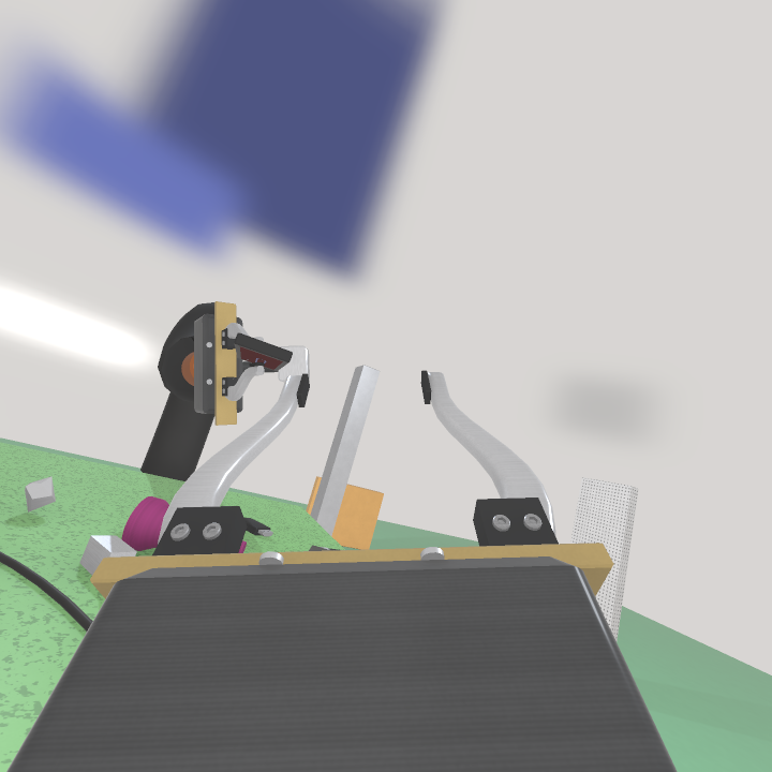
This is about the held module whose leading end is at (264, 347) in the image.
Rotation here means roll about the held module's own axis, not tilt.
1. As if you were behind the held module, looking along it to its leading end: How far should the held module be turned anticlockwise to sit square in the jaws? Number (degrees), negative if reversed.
-19
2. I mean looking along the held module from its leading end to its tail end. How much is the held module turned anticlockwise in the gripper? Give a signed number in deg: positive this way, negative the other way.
-19
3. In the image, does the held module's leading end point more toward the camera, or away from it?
Toward
